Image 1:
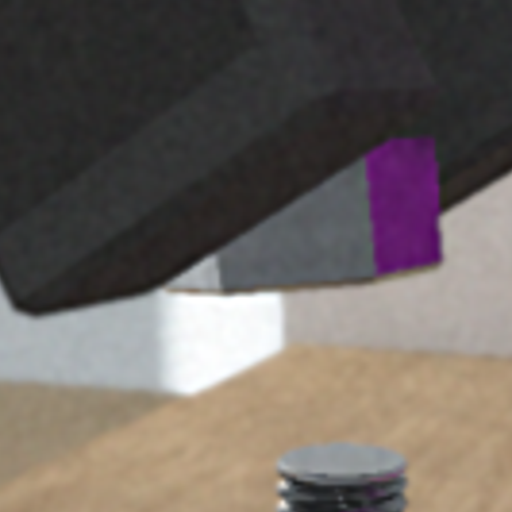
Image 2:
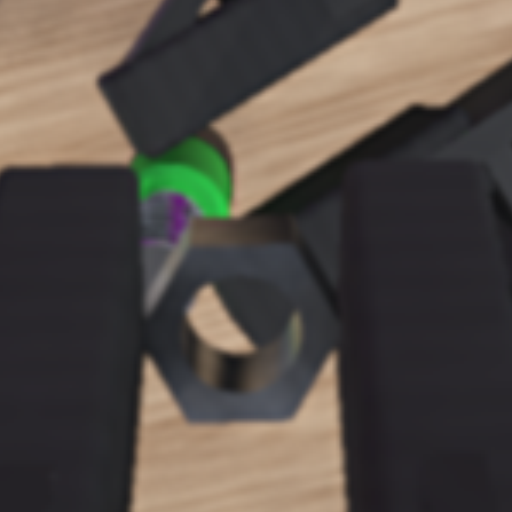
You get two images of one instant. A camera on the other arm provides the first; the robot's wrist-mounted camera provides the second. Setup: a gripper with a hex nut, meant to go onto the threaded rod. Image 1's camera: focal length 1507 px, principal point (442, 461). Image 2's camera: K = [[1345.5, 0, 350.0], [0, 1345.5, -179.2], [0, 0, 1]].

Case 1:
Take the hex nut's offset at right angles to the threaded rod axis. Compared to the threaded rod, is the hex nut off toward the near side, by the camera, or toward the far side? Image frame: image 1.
Toward the near side, 5.6 mm.
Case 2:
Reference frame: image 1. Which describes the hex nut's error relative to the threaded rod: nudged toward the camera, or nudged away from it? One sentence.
It's nudged toward the camera.
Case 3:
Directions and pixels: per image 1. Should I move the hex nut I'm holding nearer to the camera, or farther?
I should move it farther.
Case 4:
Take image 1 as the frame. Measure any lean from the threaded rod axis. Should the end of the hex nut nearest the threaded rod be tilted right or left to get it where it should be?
left
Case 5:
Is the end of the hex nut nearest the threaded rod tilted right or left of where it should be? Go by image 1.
right
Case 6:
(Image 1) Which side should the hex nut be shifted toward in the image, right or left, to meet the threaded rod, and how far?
Right, 1.6 mm
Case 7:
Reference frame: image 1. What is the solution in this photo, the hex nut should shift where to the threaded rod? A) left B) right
B
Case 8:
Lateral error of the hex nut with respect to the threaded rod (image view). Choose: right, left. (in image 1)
Left
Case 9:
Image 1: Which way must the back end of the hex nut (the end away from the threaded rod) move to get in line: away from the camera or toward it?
Toward it
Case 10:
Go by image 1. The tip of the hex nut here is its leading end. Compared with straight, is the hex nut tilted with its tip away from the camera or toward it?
It's tilted with its tip toward the camera.
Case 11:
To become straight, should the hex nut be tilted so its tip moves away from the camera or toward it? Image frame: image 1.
It should be tilted so its tip moves away from the camera.
